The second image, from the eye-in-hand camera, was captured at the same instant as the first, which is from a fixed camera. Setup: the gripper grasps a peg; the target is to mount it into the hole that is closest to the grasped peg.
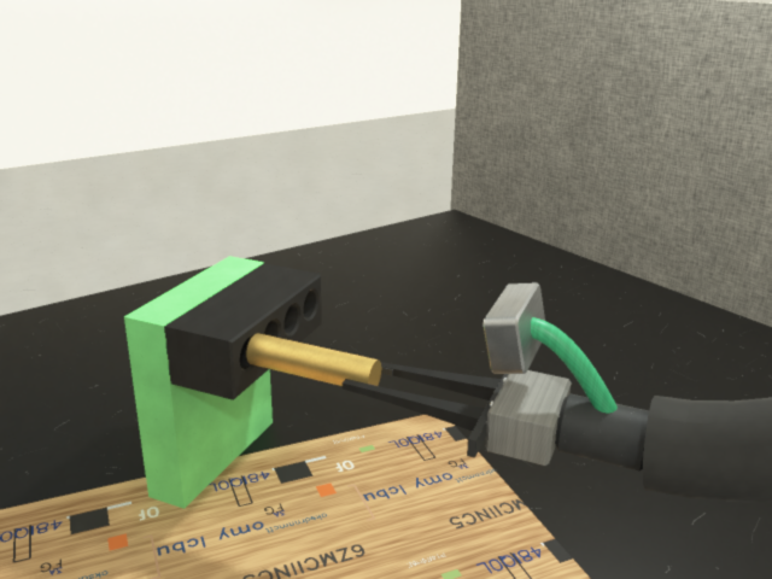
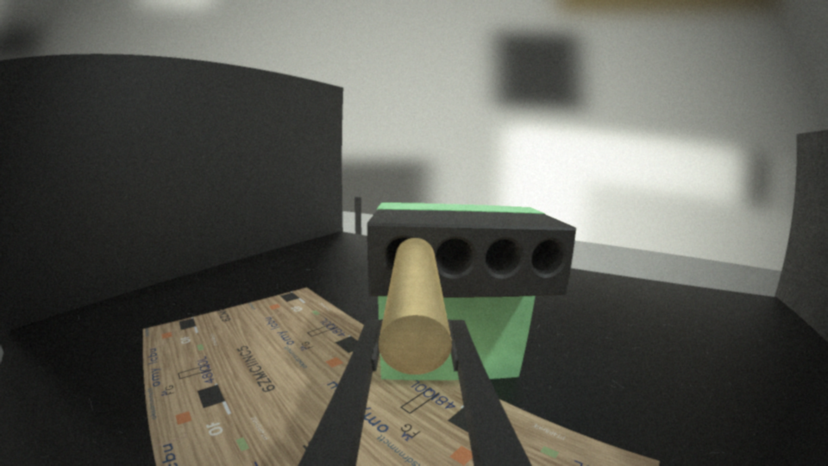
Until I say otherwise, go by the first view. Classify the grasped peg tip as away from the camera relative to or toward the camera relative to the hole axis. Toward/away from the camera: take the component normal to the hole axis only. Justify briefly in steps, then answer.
The first view: tip at (255, 348), hole at (250, 353)
The second view: tip at (415, 256), hole at (403, 257)
Let g be the gap along the axis, d the offset away from the first view's camera, and s the offset downward in the first view
s ≈ -4.5 mm
In the first view it looks 3.2 mm out along the axis: 0.87 g + 0.49 d = 3.2
In the second view it looks 7.6 mm across the axis (right is positive): 0.89 d - 0.45 s = 7.6
Solving: g = 0.2 mm, d = 6.3 mm
Answer: Away
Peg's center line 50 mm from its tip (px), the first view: (309, 361)
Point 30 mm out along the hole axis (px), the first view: (282, 361)
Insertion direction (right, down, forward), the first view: [-0.92, -0.17, 0.35]
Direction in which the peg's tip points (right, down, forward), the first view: [-0.92, -0.17, 0.35]
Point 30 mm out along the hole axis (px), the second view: (401, 272)
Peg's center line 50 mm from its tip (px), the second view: (415, 285)
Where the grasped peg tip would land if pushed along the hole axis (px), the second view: (415, 256)
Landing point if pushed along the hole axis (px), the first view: (255, 348)
